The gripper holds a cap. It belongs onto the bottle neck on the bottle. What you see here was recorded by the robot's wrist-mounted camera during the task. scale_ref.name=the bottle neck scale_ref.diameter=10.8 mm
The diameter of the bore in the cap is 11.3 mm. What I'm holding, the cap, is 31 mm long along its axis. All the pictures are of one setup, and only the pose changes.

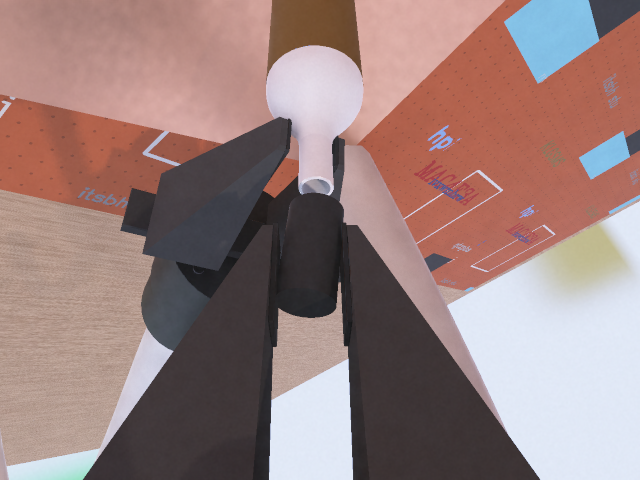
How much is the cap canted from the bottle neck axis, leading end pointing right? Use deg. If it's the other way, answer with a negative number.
6

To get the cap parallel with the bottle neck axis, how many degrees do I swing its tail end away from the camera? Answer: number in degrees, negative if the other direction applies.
0

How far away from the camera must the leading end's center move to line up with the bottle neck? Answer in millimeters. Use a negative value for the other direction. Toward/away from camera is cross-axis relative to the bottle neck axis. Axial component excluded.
3.1

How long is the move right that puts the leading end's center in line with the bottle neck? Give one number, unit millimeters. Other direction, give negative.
-0.1

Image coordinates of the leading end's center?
[316, 209]

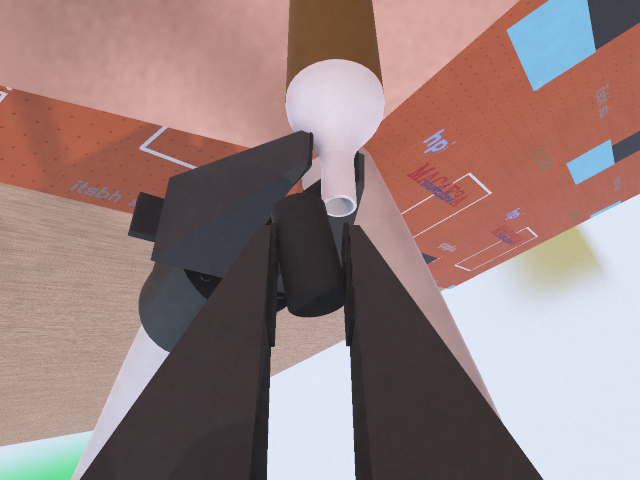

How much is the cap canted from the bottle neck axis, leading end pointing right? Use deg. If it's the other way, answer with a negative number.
-10

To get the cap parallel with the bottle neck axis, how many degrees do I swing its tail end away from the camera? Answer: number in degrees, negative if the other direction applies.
1

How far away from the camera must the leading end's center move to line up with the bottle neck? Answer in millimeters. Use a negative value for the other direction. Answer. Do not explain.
5.7

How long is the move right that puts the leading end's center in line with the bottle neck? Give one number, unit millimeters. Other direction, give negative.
12.3

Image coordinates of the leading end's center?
[298, 210]
